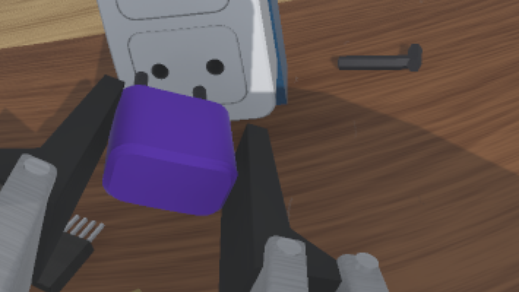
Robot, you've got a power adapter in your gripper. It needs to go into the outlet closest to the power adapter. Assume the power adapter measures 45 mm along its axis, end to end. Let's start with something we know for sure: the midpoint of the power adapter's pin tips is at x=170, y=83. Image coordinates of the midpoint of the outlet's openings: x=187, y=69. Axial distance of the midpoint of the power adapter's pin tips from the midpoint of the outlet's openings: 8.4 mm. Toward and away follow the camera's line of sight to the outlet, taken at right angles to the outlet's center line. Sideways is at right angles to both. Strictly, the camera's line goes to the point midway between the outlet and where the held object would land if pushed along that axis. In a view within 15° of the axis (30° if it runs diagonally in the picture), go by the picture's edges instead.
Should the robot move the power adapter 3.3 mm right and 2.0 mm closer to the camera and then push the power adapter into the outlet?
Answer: Not yet. Swing the power adapter's back end 12 degrees left, pivoting on its leading end. Twist it 29 degrees counterclockwise, as seen from its back end. Then make that move, and slide it straight in.

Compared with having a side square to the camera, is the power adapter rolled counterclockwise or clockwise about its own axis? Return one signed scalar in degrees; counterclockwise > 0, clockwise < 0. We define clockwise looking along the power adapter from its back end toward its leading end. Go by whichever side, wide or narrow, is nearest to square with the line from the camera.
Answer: -14

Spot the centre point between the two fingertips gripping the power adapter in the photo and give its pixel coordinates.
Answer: x=174, y=136

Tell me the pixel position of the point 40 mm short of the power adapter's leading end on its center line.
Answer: x=169, y=172

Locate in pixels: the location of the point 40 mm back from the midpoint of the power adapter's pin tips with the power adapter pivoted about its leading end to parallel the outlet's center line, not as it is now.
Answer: x=138, y=162

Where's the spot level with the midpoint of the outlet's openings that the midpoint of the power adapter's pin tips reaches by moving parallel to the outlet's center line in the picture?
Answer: x=176, y=70
